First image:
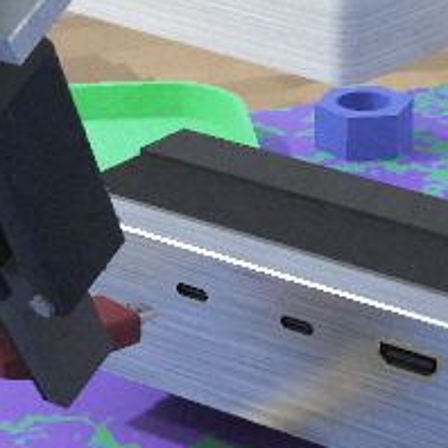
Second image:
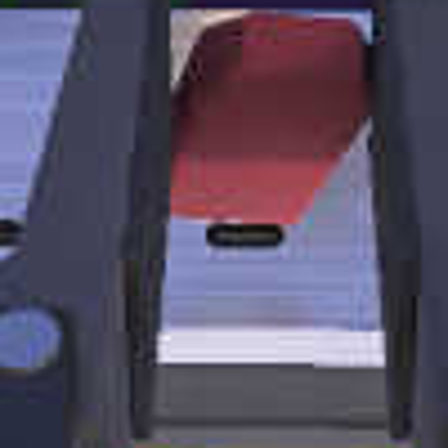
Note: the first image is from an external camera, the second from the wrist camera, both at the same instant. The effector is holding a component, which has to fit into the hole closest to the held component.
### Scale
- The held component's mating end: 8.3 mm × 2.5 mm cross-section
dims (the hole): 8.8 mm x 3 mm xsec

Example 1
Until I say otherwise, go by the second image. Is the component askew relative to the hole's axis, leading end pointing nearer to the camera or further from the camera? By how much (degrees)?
Further, 1°

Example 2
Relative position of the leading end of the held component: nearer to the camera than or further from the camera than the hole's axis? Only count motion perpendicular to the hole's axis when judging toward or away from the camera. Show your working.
The second image: leading end at (210, 210), hole at (244, 234)
The first image: leading end at (145, 309), hole at (192, 292)
Let g be the gap along the axis, d the offset away from the second image's camera, and s the offset to the right in the second image
s ≈ -3.4 mm
In the second image it looks 2.5 mm out along the axis: 0.31 g + 0.95 d + 0.03 s = 2.5
In the first image it looks 10.3 mm out along the axis: 0.7 g + 0.37 d + 0.61 s = 10.3
Solving: g = 19.6 mm, d = -3.7 mm
So: Nearer

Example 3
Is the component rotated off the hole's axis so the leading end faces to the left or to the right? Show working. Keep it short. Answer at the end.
Leading end at (210, 210)
30 mm back along its center line: (274, 93)
If it were straight, that would be at (200, 90)
The difference has a component of 74.1 px to the right
At about 11.89 px/mm, that's 74.1 / 11.89 = 6.2 mm
Its tail end leans asin(6.2 / 30) = 12° that way, so its leading end points to the left
So: Left

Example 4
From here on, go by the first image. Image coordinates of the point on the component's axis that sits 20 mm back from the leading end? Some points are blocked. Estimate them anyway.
(71, 335)

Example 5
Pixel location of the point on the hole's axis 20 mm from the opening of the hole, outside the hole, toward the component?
(134, 322)

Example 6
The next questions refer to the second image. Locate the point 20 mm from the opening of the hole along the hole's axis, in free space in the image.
(242, 169)

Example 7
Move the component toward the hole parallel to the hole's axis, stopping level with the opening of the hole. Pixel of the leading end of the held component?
(216, 271)

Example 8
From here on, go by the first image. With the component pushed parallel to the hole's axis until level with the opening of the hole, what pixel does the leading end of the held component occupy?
(202, 279)

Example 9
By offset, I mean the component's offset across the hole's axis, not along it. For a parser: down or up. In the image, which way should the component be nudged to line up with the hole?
down

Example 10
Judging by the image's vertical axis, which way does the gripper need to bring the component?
Down
